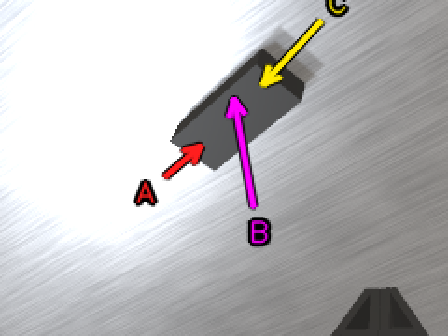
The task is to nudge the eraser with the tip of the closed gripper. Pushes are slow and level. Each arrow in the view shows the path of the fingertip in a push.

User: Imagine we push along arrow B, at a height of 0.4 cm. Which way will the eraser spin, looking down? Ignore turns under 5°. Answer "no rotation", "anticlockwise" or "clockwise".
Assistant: clockwise
